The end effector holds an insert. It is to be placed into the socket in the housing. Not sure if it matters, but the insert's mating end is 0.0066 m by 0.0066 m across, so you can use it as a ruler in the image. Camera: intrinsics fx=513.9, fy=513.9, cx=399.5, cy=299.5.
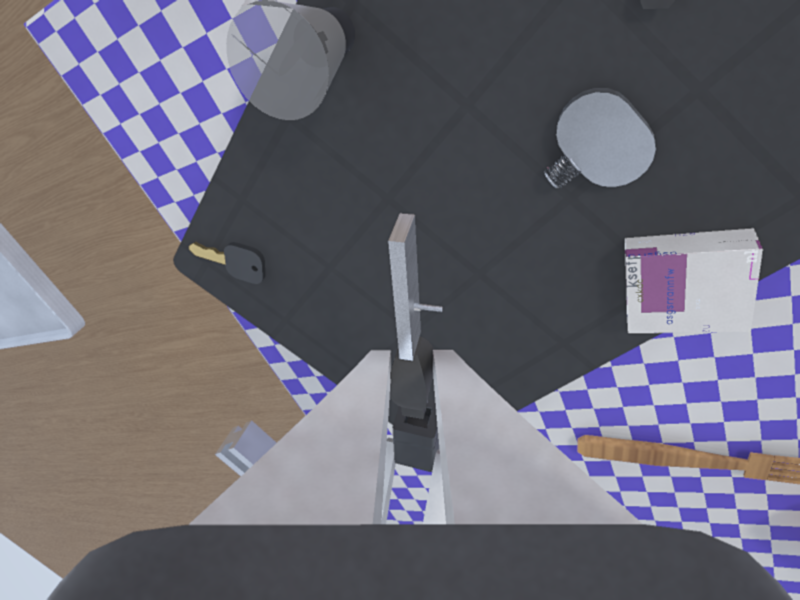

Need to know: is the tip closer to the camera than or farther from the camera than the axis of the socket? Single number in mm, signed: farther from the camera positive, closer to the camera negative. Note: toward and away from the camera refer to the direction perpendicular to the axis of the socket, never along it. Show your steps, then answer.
Tip at [415, 409], socket at [418, 415]
Gap along the axis ≈ 11.8 mm
Pushed straight in, it lands at [415, 430]
Its miss has a component of 14.9 px closer to the camera
Scale that way ≈ 2.66 px/mm
Offset = 14.9 / 2.66 = 5.6 mm
=> -5.6
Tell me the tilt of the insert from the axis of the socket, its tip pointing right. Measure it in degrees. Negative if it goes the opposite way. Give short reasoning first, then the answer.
Tip at [415, 409]
50 mm back along its center line: [406, 289]
If it were straight, that would be at [414, 291]
The difference has a component of 8.3 px left
At about 4.18 px/mm, that's 8.3 / 4.18 = 2.0 mm
Its rear end leans asin(2.0 / 50) = 2° that way, so its tip points right
=> 2
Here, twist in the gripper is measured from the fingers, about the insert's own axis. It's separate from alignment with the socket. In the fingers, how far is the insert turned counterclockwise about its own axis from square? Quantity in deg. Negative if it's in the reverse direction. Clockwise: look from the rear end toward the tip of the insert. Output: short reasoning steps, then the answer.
Across its tip, its midline runs from [406, 408] to [424, 411]
Square in the fingers, that would run from [406, 409] to [424, 409]
So it's rolled about 13° clockwise
=> -13
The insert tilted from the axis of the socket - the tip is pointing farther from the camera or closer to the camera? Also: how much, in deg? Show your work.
If it were straight, the insert would be seen about 34° from end-on
It's seen about 34° from end-on
Its rear end leans 34 - 34 = 0°
=> 0 degrees
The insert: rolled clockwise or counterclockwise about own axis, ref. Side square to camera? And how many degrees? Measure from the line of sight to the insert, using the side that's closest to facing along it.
clockwise, 16 degrees
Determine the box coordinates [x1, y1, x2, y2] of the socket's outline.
[404, 403, 431, 427]
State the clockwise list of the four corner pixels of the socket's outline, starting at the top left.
[410, 403], [431, 408], [426, 427], [404, 422]
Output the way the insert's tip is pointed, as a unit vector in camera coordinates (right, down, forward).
[0.06, 0.72, 0.69]
